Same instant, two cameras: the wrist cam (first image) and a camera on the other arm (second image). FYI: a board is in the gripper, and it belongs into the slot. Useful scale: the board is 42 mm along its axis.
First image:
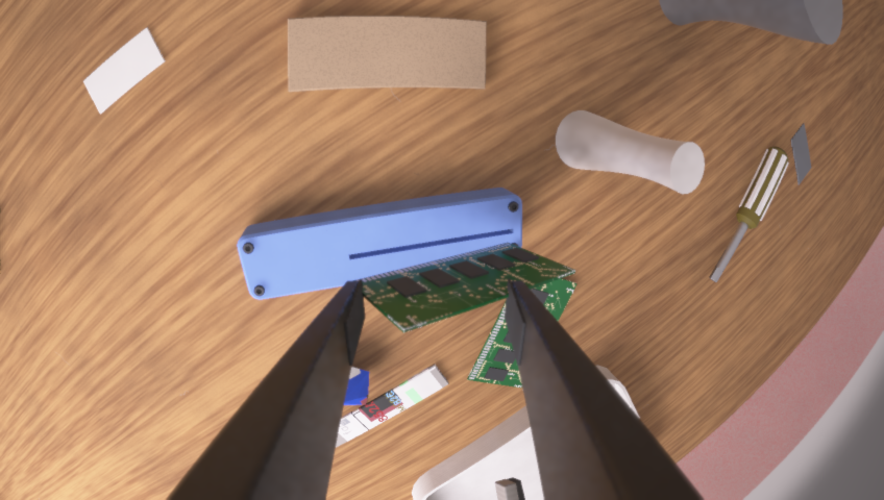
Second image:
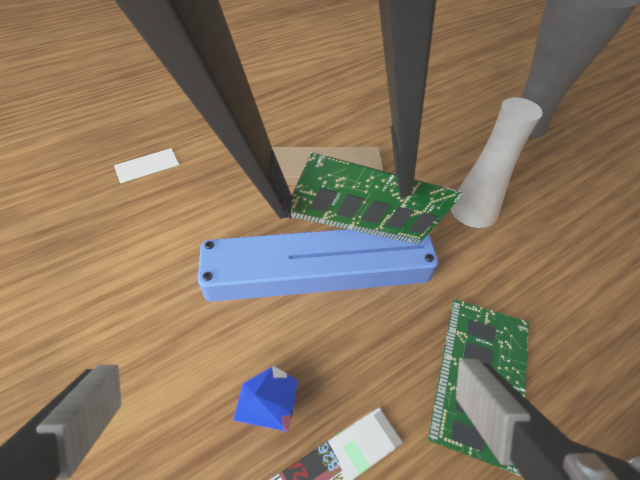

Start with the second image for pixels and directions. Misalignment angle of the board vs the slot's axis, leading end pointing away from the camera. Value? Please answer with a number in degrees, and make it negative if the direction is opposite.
-5.6
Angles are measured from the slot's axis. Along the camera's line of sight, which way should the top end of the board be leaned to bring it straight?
Toward the camera
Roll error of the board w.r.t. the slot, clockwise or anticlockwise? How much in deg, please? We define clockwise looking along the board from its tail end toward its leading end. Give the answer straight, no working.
Clockwise, 4.3 degrees
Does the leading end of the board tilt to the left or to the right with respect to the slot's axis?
Left
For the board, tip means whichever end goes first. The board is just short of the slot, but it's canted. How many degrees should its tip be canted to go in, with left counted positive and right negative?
-18.3°
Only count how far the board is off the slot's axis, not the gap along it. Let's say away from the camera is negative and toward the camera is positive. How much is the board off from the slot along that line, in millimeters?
+1 mm
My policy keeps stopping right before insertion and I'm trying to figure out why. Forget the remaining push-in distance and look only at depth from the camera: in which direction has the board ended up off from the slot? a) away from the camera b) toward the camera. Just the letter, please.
b
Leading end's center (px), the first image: (437,261)
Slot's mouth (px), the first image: (434,243)
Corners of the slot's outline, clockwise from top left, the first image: (350,254), (511,228), (511,233), (351,259)
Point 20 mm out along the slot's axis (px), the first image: (446,259)
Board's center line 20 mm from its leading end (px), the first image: (466,276)
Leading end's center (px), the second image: (354,230)
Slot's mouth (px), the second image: (358,251)
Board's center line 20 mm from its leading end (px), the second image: (371,205)
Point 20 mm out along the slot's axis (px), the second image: (361,229)
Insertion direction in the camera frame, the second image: [-0.02, 0.61, 0.79]
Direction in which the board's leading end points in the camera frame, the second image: [-0.35, 0.60, 0.72]
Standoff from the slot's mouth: 20 mm
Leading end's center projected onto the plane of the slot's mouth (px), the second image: (351,252)
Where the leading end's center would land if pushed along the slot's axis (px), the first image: (426,244)
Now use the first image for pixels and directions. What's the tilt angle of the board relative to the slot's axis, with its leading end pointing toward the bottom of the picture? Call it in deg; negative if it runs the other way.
1.4
